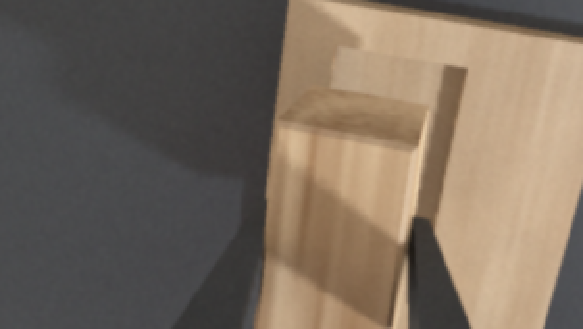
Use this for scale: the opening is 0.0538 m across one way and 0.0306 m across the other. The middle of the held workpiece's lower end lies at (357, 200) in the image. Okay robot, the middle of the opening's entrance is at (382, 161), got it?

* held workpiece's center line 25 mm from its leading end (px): (330, 259)
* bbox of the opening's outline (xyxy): [306, 45, 467, 268]
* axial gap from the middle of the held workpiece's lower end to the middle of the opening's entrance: 14 mm
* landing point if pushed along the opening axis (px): (363, 166)
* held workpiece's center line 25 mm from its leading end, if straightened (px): (341, 277)
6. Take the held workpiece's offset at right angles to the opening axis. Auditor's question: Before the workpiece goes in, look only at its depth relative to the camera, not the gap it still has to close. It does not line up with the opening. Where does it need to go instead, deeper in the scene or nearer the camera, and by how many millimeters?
Nearer the camera, 2 mm
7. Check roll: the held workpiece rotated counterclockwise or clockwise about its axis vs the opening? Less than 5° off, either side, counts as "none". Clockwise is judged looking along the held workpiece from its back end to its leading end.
none
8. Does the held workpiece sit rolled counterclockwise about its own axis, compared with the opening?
yes
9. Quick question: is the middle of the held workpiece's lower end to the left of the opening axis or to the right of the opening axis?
left
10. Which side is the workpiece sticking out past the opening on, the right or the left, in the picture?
left
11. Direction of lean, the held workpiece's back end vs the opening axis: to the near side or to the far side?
near side
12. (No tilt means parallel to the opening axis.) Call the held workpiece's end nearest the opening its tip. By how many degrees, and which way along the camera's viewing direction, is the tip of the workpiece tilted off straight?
6.9° away from the camera
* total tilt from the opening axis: 9.0°
